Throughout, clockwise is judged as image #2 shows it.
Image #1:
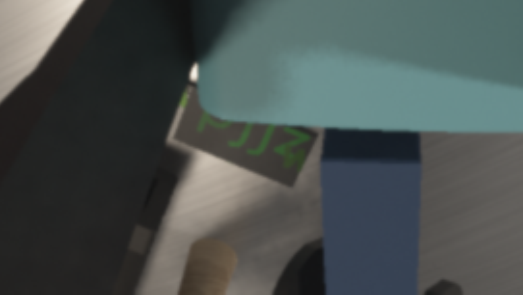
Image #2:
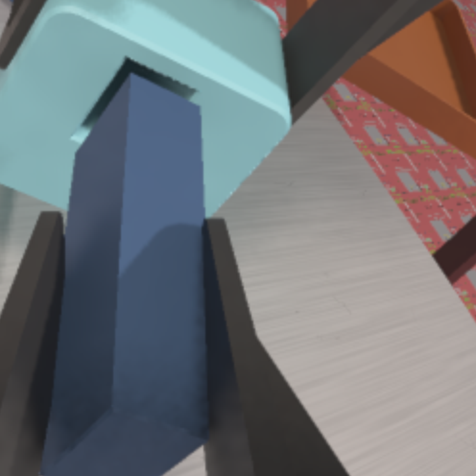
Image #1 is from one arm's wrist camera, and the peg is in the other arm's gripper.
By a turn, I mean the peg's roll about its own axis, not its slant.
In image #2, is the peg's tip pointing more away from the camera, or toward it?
Away
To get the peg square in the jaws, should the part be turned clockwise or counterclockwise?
Counterclockwise
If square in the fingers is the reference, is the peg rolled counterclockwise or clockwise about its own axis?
Clockwise
